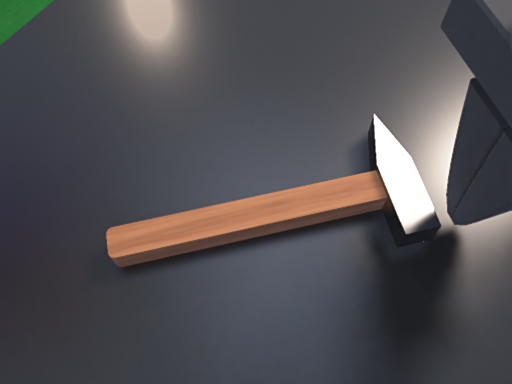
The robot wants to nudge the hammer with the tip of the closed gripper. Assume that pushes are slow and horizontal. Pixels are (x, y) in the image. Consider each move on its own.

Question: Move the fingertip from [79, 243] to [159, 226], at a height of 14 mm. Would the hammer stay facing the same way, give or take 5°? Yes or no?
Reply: Yes

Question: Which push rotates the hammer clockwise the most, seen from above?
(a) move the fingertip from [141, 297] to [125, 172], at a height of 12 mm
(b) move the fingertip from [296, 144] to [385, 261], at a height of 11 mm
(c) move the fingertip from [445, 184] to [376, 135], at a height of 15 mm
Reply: (a)

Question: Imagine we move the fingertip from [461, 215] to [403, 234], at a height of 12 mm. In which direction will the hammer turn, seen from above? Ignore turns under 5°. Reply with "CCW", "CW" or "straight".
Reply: CW

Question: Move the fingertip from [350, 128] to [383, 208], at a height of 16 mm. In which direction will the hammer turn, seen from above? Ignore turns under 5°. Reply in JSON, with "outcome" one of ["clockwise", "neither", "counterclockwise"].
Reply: {"outcome": "counterclockwise"}
